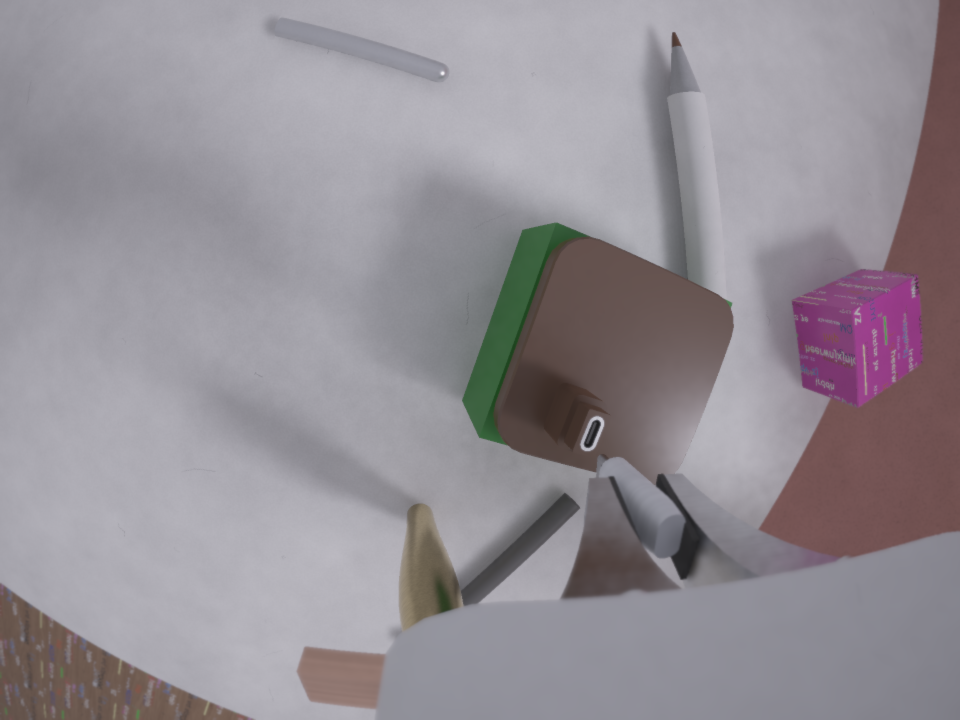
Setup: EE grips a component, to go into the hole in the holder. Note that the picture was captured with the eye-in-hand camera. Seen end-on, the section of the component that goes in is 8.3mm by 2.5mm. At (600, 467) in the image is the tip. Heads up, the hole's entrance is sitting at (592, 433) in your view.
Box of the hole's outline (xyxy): [583, 419, 600, 448]
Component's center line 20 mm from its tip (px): (635, 502)
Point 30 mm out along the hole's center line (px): (638, 476)
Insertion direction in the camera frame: [-0.16, -0.20, 0.97]
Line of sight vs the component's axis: 36 deg
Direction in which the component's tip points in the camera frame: [-0.20, -0.22, 0.96]
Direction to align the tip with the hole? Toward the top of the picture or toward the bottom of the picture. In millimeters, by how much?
4.4 mm up
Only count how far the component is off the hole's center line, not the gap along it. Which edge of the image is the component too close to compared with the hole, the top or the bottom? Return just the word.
bottom
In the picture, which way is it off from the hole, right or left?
left
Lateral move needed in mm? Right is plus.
2.8 mm
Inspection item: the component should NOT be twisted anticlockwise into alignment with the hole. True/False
True
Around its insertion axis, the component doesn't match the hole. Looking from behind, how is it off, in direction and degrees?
Counter-clockwise by 20°
